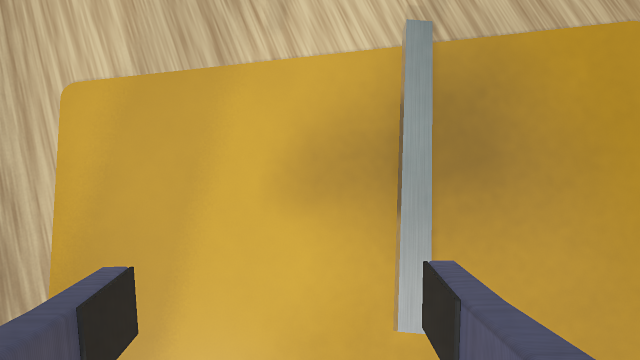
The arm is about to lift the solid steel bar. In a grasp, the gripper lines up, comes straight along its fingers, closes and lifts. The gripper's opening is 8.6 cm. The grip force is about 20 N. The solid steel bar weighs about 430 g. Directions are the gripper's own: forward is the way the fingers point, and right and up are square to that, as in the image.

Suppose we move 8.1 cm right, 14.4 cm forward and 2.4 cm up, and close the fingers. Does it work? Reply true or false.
true

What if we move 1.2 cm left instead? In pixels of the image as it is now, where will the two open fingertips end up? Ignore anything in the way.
(97, 301) and (383, 295)

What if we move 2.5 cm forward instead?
(165, 271) and (403, 267)
